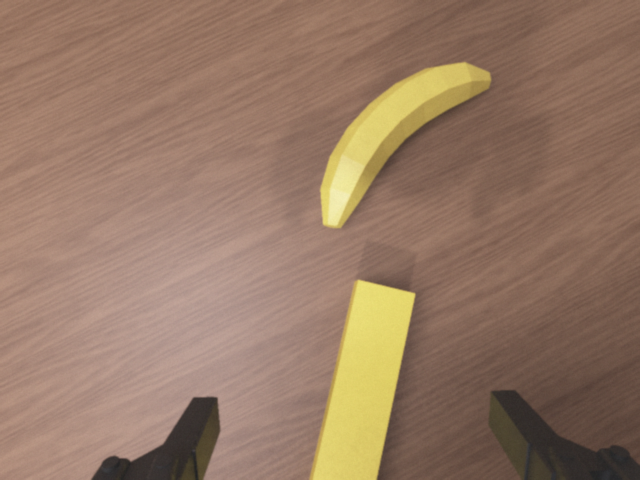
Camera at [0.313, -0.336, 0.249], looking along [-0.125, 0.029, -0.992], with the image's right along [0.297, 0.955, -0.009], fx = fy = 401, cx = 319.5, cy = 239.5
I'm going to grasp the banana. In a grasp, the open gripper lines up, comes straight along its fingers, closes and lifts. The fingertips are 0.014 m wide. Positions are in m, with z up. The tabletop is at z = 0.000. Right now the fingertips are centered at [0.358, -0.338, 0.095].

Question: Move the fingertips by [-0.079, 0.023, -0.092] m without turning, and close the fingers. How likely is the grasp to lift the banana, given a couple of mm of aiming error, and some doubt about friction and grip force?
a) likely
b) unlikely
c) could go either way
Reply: c

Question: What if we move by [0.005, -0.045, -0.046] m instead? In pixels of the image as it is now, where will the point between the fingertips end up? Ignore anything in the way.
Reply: [260, 422]

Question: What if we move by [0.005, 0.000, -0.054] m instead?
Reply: [348, 389]

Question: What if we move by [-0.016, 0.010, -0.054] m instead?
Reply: [355, 341]
